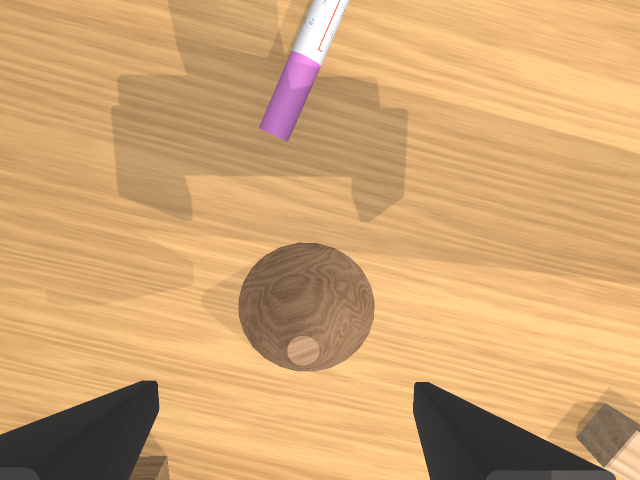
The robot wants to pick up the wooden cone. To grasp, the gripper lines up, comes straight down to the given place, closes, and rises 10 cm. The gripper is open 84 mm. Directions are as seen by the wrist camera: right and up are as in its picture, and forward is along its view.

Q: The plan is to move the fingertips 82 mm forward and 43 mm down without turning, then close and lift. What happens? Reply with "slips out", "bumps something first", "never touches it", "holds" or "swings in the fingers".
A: never touches it

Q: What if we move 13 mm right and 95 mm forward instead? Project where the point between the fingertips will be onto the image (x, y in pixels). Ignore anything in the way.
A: [323, 332]

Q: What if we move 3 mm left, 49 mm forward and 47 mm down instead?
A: [288, 460]
